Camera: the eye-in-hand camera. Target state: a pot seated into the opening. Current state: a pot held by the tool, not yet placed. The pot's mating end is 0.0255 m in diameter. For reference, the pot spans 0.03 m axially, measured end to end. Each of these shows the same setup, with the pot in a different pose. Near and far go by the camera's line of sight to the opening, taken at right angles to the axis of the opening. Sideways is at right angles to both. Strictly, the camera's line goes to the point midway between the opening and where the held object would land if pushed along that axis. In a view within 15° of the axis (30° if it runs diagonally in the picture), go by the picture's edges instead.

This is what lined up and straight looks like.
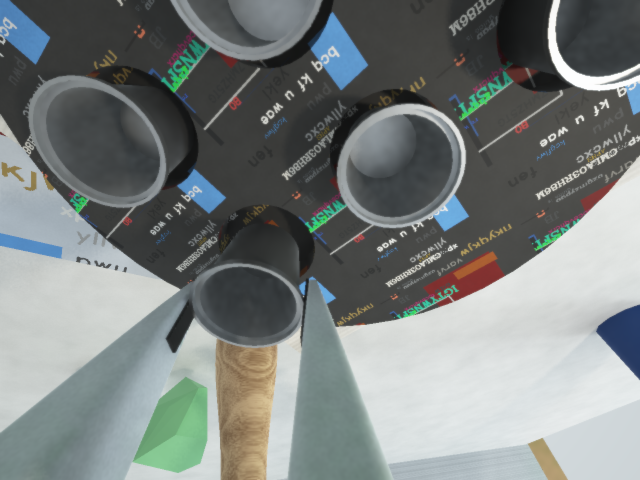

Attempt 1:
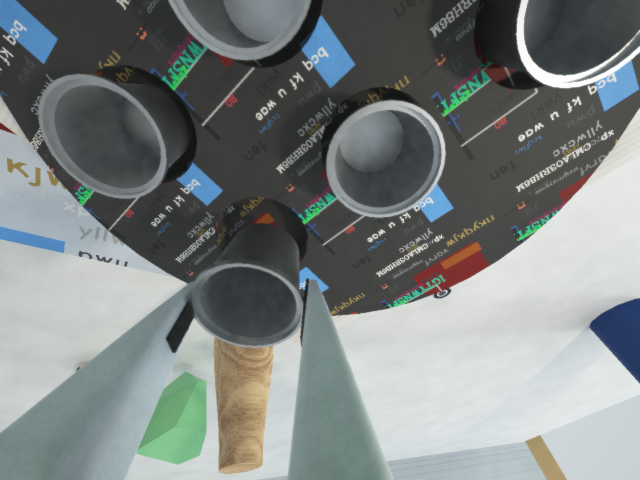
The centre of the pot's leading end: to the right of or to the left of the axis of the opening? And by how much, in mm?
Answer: 2.8 mm right
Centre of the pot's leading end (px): (265, 252)
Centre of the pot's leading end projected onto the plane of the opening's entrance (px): (269, 239)
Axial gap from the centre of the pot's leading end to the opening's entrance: 9.3 mm

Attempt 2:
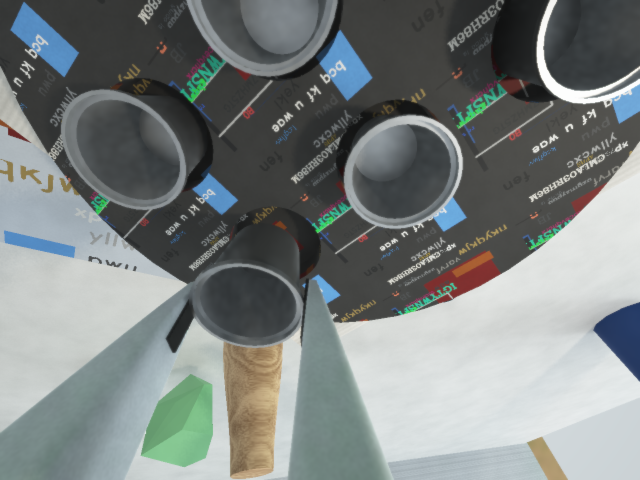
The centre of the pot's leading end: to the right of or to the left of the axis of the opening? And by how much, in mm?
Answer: 3.1 mm left
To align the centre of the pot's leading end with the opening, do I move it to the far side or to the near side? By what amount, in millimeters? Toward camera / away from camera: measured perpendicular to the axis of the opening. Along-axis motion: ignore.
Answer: 2.5 mm to the far side
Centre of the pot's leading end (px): (265, 252)
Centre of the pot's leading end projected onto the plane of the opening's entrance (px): (269, 241)
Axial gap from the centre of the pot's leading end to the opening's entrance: 8.3 mm

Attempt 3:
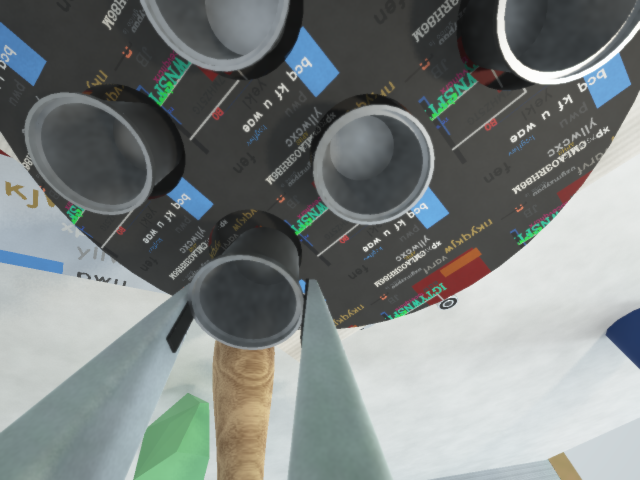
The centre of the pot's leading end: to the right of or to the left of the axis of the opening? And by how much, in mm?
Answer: 4.2 mm right
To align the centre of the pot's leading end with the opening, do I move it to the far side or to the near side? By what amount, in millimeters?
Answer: 2.5 mm to the far side
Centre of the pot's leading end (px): (265, 257)
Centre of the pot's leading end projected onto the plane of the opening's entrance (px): (267, 251)
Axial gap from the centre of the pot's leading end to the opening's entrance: 4.8 mm

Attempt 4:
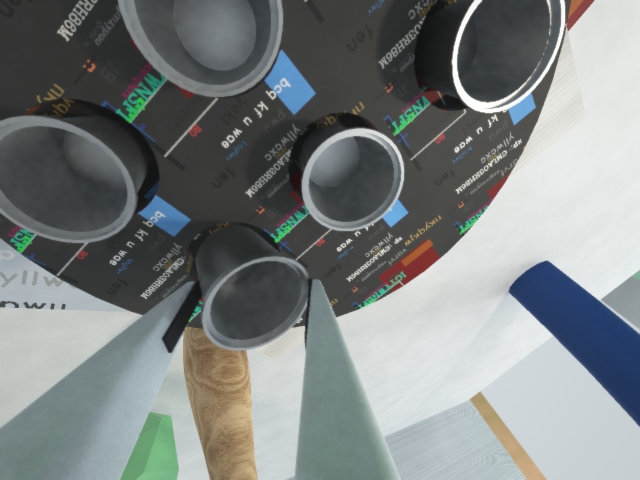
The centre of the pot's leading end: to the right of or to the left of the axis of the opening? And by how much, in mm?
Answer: 1.2 mm left
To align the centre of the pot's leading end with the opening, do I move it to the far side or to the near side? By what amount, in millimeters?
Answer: 7.5 mm to the far side
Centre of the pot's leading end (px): (232, 257)
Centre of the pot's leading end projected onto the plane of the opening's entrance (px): (232, 247)
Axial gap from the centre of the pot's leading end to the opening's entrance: 6.9 mm

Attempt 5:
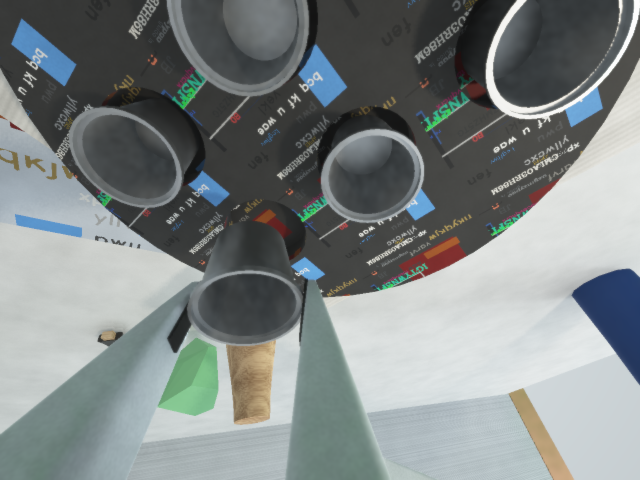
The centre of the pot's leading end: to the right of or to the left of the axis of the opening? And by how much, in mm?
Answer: 4.1 mm left
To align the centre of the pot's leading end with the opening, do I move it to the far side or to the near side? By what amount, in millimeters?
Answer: 9.7 mm to the far side
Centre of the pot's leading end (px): (251, 248)
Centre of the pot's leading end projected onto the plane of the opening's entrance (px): (261, 215)
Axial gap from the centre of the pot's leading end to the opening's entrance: 22.5 mm

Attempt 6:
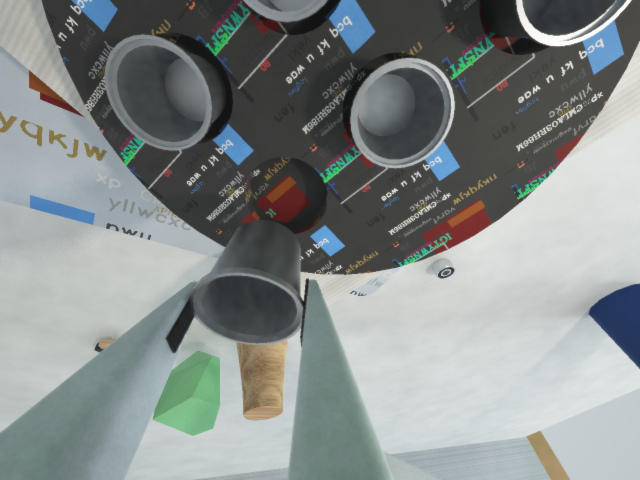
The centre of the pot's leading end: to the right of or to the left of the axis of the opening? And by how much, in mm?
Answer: 1.7 mm left
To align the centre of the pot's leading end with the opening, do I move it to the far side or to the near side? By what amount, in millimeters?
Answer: 8.3 mm to the near side
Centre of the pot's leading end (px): (266, 247)
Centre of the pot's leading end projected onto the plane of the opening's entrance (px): (277, 212)
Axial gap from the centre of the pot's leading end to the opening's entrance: 30.0 mm
